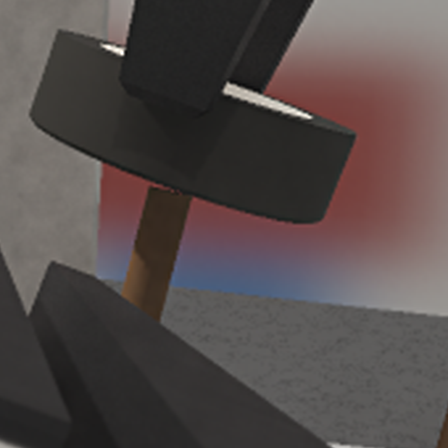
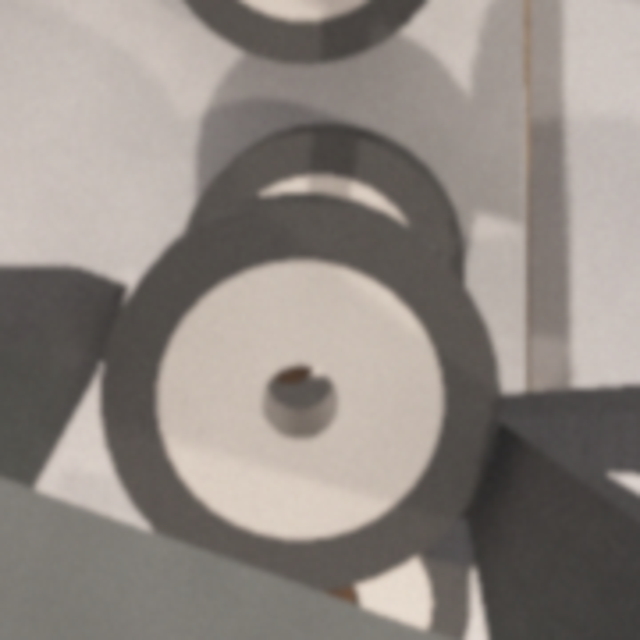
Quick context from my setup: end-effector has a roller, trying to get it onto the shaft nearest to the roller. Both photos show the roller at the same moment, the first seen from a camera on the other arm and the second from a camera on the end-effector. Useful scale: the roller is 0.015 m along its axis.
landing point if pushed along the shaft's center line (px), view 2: (303, 366)
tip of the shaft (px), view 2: (288, 359)

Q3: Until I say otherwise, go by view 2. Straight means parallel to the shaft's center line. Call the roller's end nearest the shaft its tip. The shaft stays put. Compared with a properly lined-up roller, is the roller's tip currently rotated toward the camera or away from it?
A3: The tip is rotated 7° away from the camera.

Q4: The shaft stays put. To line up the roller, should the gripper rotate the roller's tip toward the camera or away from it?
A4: Rotate the tip 7° toward the camera.
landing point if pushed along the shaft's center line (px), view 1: (166, 191)
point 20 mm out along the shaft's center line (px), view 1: (201, 69)
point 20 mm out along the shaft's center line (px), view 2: (270, 407)
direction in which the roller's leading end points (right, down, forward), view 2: [0.01, -0.17, 0.98]
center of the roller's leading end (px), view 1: (173, 167)
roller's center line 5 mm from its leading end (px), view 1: (184, 137)
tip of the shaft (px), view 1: (170, 191)
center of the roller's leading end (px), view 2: (299, 375)

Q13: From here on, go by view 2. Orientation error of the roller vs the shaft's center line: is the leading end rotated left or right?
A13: left

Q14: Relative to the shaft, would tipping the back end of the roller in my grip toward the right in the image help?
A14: No
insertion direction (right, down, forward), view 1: [-0.23, 0.97, 0.11]
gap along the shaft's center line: 4 mm

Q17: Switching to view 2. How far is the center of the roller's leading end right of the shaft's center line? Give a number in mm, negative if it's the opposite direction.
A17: 2

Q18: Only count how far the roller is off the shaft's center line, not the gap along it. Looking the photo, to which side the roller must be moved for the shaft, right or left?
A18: Left
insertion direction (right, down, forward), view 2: [0.11, -0.26, 0.96]
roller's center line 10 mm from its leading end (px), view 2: (300, 393)

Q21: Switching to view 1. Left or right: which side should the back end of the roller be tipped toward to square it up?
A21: Left
